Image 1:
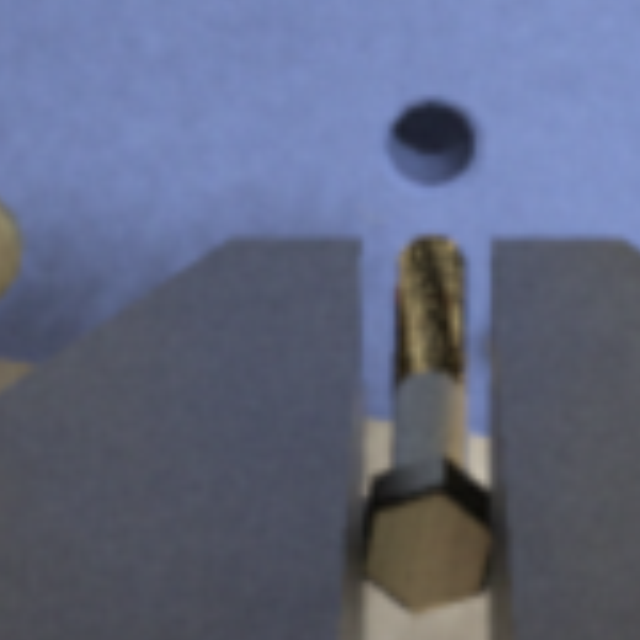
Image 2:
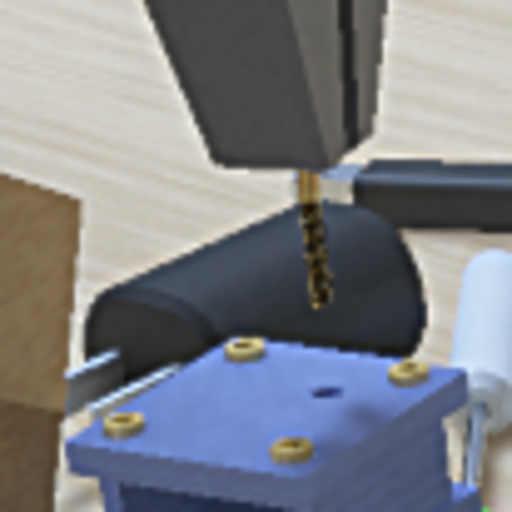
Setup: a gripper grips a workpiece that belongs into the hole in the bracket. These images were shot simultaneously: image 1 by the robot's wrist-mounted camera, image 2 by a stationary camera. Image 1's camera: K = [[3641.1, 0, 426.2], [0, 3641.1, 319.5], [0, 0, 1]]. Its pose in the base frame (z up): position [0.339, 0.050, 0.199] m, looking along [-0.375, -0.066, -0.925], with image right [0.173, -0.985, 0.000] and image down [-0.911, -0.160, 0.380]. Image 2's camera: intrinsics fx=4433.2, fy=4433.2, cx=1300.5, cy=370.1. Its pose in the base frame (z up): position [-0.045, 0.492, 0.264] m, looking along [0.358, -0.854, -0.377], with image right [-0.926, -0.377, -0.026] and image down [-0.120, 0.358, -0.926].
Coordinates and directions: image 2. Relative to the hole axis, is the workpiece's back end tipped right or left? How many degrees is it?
0 degrees

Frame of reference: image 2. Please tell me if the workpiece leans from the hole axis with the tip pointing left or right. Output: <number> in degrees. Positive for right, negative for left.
0

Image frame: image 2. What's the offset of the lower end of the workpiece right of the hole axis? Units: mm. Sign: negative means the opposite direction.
0.6
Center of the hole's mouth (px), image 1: (431, 147)
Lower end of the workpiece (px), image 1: (431, 264)
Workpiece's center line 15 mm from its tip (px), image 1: (429, 411)
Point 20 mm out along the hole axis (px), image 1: (431, 315)
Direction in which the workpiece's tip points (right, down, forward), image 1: [0.01, -0.39, 0.92]
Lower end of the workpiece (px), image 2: (321, 301)
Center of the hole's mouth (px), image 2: (327, 391)
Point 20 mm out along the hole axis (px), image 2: (311, 249)
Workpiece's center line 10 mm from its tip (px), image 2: (313, 230)
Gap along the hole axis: 12.8 mm
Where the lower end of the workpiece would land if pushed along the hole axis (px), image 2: (332, 391)
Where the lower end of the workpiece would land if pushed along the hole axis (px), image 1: (431, 161)
